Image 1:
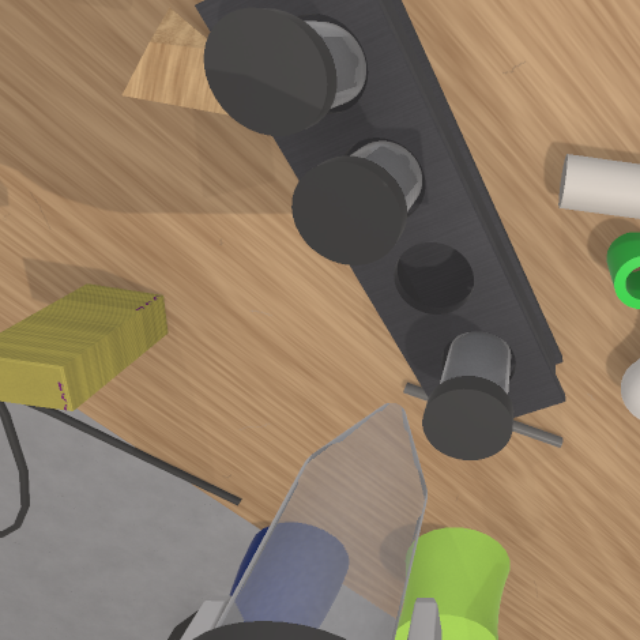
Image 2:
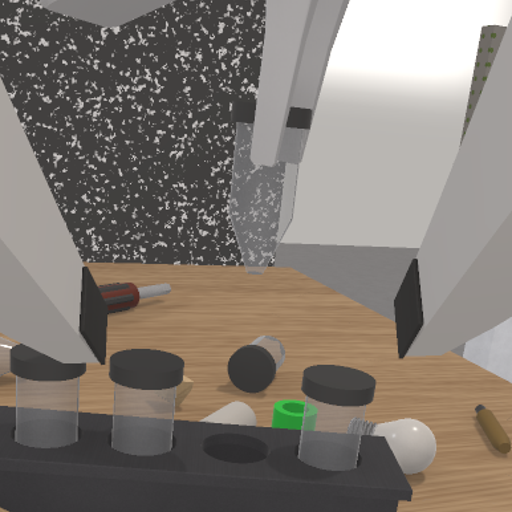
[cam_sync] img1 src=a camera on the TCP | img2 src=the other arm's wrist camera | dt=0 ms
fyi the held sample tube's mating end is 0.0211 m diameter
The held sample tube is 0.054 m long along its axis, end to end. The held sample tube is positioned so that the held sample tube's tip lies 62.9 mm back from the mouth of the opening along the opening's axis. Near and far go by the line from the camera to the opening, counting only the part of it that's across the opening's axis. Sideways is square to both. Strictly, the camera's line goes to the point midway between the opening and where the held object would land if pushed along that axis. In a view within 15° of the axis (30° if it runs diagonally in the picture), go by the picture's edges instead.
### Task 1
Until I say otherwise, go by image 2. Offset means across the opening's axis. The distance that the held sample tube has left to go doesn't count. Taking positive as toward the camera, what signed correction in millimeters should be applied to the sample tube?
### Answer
+3 mm
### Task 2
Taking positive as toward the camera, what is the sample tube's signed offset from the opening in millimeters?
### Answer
-3 mm
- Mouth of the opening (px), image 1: (434, 279)
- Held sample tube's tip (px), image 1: (392, 413)
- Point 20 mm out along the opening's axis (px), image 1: (420, 311)
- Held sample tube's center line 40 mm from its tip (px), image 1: (313, 622)
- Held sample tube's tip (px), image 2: (254, 273)
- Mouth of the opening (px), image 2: (235, 447)
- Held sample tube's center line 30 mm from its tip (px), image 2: (264, 181)
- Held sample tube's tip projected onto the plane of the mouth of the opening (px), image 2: (236, 443)
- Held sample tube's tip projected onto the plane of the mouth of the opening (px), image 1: (444, 276)
